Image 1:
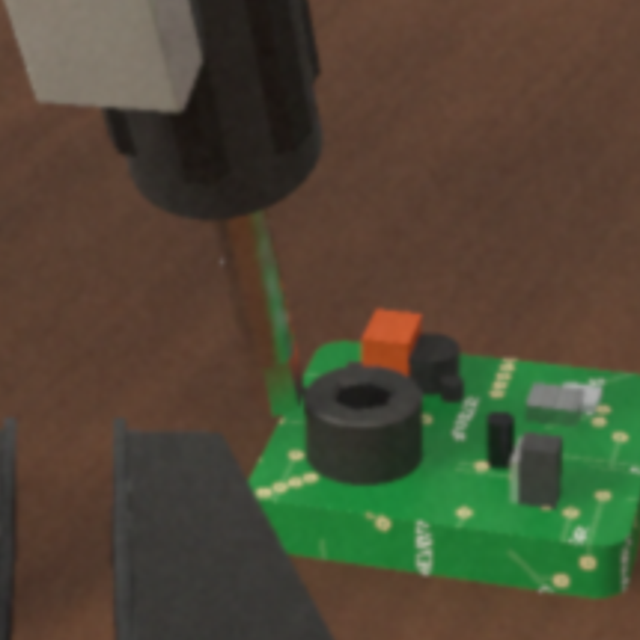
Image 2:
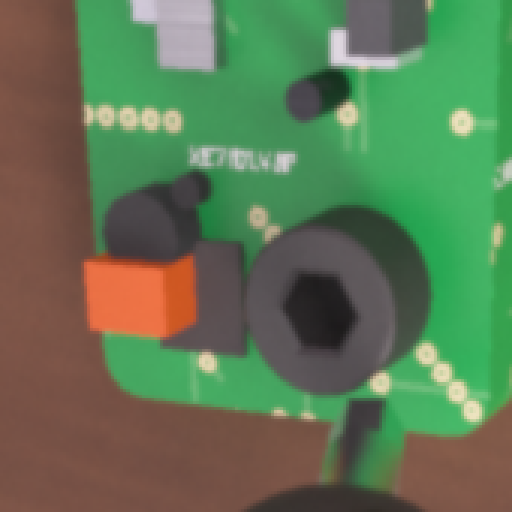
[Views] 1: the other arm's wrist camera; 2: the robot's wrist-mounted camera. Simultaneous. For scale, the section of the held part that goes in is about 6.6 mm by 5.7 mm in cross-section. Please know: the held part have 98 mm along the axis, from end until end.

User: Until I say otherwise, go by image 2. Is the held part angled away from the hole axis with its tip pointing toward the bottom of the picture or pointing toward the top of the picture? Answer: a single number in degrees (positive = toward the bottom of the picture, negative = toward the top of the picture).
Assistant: -0.4
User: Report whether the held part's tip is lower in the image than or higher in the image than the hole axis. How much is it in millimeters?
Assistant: lower, 9.1 mm
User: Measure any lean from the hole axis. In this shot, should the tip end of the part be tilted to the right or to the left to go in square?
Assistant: It should be tilted to the right.
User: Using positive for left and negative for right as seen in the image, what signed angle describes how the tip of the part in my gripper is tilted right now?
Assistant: 20.9°
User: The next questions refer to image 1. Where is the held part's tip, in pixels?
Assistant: (280, 398)
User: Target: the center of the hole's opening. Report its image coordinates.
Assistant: (363, 393)
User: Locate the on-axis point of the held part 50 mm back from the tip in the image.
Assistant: (217, 115)
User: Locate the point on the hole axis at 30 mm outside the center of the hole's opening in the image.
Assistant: (358, 178)
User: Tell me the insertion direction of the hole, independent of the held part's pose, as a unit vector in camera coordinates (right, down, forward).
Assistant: [0.07, 0.90, 0.42]
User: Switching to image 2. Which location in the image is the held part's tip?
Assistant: (368, 427)
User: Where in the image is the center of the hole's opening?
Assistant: (316, 313)
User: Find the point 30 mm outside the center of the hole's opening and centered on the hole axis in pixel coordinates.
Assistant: (153, 410)
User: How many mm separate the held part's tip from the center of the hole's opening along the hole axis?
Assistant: 1.2 mm
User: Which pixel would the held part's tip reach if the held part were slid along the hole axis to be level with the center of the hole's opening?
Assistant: (373, 424)
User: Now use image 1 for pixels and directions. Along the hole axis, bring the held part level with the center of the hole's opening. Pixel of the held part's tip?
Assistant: (280, 406)
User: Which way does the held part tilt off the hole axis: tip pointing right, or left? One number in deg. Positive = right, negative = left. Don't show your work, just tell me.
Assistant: 6.2
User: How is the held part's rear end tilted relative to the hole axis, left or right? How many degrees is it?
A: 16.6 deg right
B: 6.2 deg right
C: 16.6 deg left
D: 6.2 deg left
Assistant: D
